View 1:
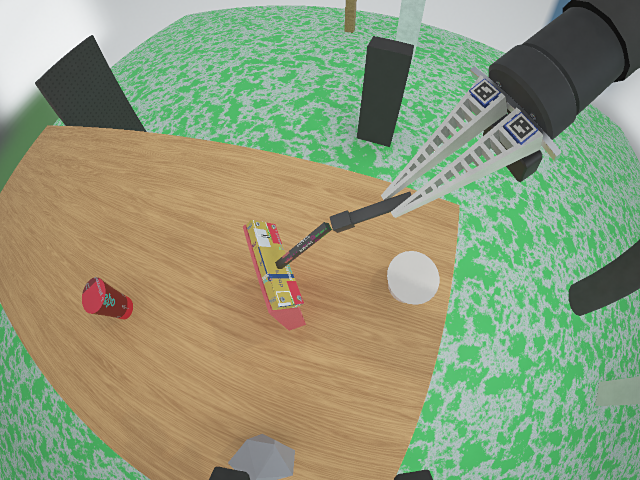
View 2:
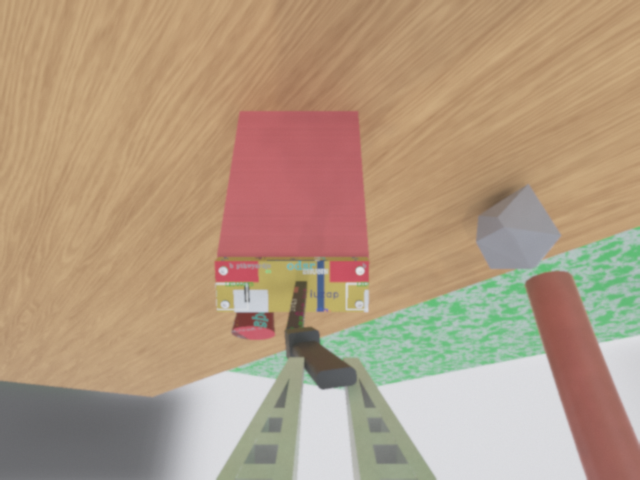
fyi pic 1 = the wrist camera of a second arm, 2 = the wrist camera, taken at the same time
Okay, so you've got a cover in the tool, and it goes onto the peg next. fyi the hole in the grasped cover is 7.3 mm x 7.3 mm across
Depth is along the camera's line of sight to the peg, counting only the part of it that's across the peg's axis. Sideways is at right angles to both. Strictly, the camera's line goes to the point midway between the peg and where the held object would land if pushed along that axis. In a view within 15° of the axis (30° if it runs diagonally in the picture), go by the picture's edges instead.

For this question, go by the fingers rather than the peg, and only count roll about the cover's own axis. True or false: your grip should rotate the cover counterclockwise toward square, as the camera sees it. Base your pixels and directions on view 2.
False
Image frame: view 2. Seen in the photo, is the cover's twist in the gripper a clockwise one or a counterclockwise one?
It's a counterclockwise twist.
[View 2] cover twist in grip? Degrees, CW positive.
-5°
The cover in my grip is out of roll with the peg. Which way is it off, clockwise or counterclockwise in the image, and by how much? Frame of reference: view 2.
Counterclockwise, by 4°.
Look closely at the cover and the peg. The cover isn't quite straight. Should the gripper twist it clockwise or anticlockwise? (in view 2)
clockwise
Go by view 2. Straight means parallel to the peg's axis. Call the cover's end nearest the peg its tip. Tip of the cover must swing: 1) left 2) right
2
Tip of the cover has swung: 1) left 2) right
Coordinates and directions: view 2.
1
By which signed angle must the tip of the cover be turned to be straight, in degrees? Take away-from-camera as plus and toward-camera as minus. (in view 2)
-20°
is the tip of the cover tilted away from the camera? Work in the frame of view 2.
yes
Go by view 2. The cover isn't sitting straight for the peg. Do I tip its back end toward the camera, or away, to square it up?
Away
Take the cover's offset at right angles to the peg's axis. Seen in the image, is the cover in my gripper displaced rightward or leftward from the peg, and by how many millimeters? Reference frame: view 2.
Rightward, 2.6 mm
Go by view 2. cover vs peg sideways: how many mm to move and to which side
2.6 mm, left
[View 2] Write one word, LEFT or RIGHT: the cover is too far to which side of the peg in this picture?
RIGHT
